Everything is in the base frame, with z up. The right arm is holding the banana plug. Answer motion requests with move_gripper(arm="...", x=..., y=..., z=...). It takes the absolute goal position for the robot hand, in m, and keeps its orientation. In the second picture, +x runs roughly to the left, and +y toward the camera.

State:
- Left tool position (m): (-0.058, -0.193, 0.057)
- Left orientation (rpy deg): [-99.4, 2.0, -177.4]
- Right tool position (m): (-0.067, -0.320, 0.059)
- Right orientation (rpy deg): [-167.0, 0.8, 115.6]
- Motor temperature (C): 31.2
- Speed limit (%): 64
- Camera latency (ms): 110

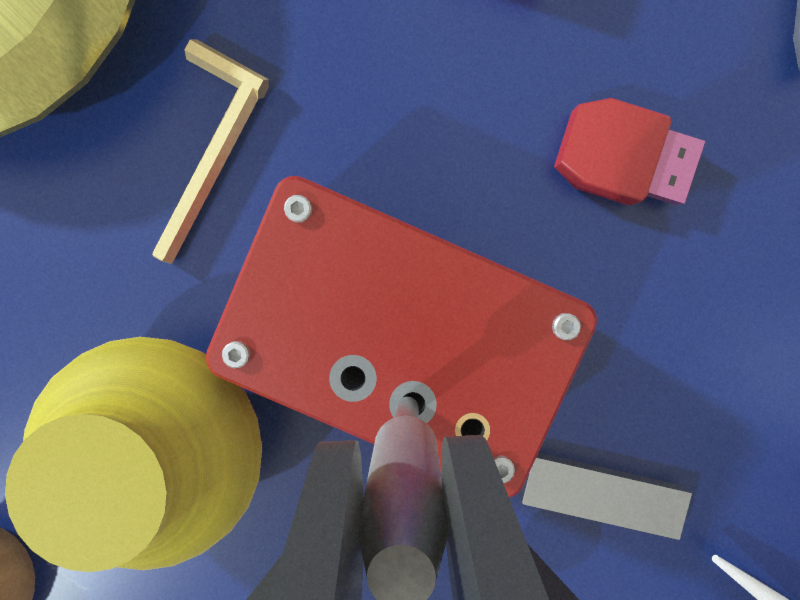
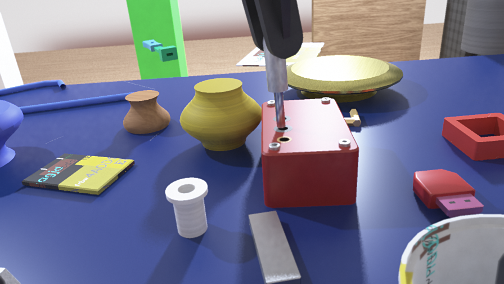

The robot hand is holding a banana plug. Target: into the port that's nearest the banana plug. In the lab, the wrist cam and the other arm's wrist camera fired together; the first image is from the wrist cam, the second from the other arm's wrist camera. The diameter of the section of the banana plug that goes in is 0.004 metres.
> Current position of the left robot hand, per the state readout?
(-0.058, -0.193, 0.057)

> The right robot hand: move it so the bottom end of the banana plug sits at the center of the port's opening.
move_gripper(arm="right", x=-0.068, y=-0.319, z=0.059)

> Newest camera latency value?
110 ms
